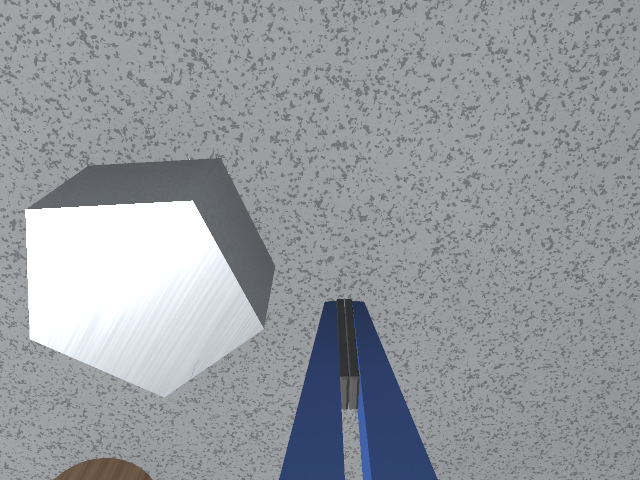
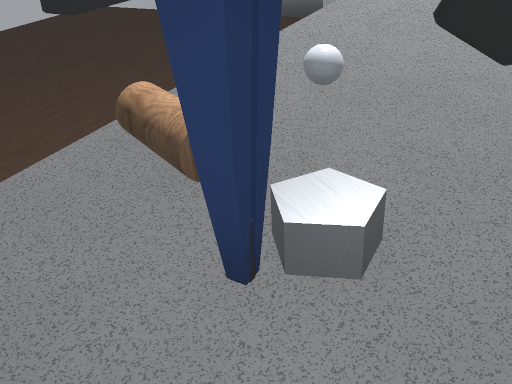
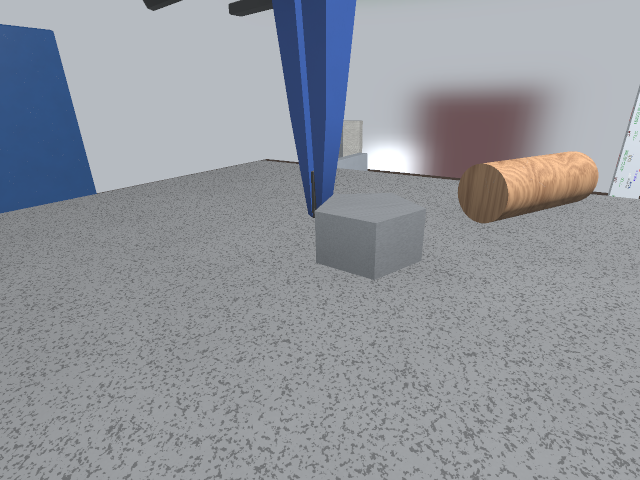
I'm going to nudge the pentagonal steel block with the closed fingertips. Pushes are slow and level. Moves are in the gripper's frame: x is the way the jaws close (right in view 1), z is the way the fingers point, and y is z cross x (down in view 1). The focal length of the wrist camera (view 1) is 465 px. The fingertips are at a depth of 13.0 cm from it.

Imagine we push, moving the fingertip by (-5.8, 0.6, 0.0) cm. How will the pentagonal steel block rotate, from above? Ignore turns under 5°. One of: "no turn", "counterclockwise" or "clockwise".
clockwise
